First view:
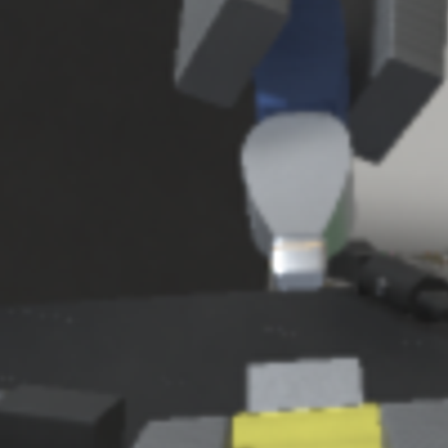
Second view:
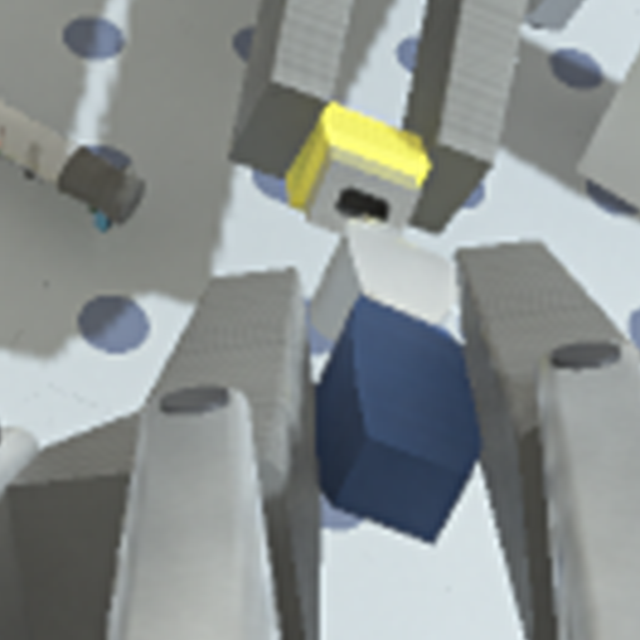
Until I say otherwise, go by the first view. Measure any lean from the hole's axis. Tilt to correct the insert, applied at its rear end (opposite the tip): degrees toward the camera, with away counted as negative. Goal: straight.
2°
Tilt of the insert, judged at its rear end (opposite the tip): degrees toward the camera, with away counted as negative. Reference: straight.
-2°
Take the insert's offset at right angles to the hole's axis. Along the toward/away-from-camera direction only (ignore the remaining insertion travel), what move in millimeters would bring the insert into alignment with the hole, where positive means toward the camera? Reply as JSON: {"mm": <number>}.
{"mm": -2.1}
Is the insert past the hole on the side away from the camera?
No
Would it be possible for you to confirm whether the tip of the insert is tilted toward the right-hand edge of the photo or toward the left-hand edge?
It is tilted toward the left-hand edge.
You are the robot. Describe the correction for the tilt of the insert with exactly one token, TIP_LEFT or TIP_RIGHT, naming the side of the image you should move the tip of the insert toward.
TIP_RIGHT
